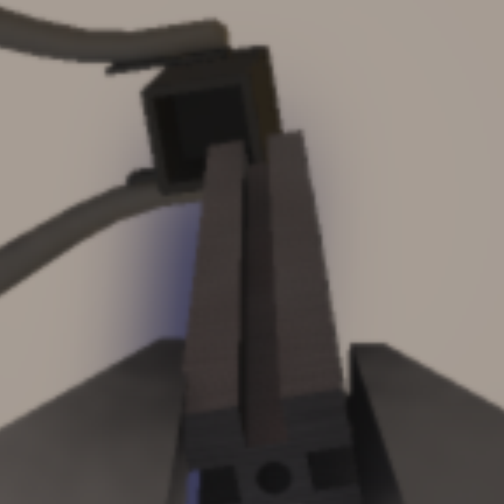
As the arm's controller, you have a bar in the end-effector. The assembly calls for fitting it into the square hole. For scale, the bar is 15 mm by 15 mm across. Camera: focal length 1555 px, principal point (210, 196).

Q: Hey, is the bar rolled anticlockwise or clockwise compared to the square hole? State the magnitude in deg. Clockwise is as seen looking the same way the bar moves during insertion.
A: Anticlockwise, 1°
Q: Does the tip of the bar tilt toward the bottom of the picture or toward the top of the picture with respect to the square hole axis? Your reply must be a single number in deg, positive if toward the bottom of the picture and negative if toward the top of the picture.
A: -1
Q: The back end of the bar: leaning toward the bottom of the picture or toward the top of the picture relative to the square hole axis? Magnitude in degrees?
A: Down, 1°
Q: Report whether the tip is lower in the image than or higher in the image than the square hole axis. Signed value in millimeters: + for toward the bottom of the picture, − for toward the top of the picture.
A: 2.9
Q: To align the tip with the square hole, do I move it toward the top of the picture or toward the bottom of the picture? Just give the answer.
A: Up
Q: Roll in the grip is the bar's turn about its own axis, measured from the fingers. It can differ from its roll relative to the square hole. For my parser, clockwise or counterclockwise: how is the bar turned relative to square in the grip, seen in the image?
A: counterclockwise
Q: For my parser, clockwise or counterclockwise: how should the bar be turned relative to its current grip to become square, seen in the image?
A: clockwise
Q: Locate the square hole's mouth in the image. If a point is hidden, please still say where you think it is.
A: (204, 134)
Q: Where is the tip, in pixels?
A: (263, 183)
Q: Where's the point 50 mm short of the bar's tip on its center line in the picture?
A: (267, 278)
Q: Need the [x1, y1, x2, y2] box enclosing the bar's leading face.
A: [208, 129, 318, 236]
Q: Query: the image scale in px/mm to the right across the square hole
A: 5.7
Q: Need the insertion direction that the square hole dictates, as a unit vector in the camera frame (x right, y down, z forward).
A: [0.13, -0.23, 0.96]
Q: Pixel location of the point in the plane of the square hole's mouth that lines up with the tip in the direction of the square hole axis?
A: (276, 152)
